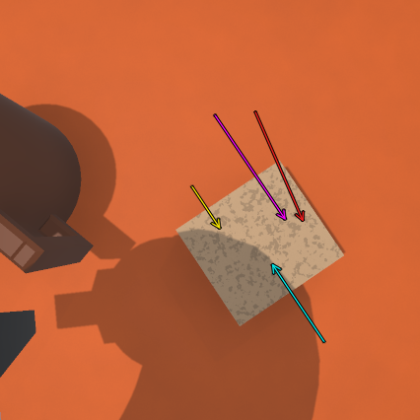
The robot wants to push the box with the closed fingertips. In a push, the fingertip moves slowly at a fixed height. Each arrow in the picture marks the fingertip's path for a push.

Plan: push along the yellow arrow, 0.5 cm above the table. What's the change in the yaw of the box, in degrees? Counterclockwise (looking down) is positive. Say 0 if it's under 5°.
13

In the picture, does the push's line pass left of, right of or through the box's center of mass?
Left of it

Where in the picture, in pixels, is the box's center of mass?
(258, 241)

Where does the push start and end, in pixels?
From (192, 186) to (219, 227)
